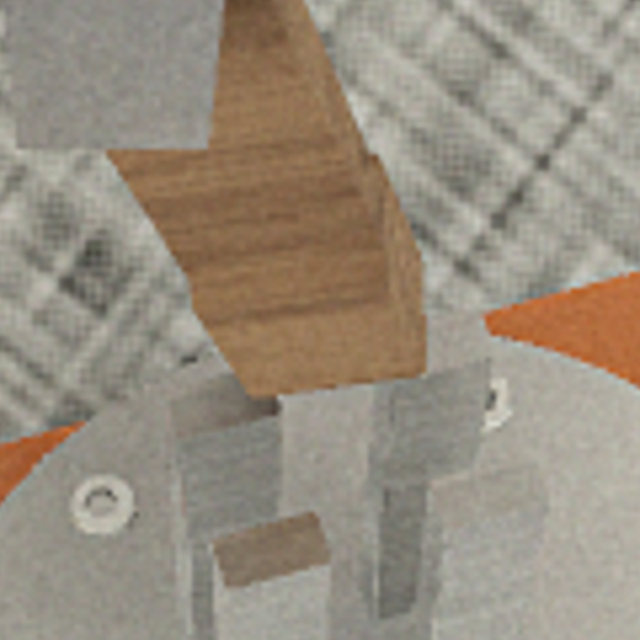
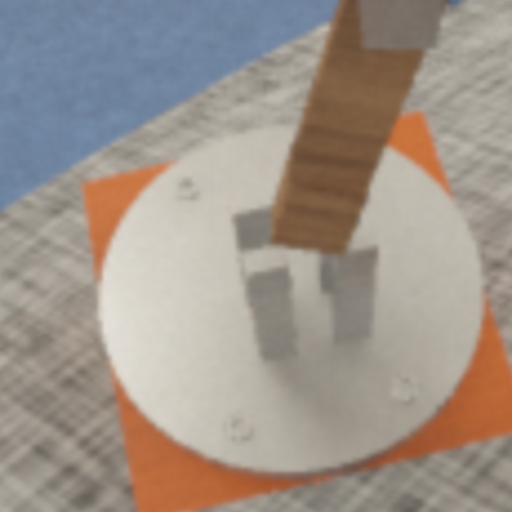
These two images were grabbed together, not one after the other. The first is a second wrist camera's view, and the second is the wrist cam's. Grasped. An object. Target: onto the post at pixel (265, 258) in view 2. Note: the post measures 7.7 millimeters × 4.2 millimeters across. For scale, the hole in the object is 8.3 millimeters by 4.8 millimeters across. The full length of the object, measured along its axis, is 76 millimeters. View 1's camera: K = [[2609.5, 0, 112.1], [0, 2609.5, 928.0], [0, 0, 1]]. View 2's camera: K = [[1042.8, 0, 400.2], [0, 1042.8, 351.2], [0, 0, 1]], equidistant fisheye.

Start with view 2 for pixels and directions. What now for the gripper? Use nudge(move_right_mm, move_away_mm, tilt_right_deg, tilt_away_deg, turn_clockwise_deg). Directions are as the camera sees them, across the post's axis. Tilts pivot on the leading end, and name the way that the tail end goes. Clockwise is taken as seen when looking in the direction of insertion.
nudge(-7.6, -1.2, -14, -7, -15)
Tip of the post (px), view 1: (436, 344)
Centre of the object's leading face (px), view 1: (335, 326)
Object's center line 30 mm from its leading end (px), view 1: (230, 130)
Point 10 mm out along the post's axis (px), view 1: (445, 265)
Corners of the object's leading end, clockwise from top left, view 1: (243, 277), (422, 250), (429, 377), (248, 401)
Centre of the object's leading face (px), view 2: (308, 230)
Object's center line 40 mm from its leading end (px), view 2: (371, 55)
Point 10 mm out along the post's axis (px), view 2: (261, 229)
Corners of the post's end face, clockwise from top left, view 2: (240, 253), (284, 243), (289, 264), (245, 274)
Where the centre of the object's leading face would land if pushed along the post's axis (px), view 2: (309, 248)
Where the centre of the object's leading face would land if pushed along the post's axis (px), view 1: (332, 374)

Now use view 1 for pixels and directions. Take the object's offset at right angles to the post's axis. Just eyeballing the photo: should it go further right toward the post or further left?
It should go further right.

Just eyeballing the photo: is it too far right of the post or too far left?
It's too far left.
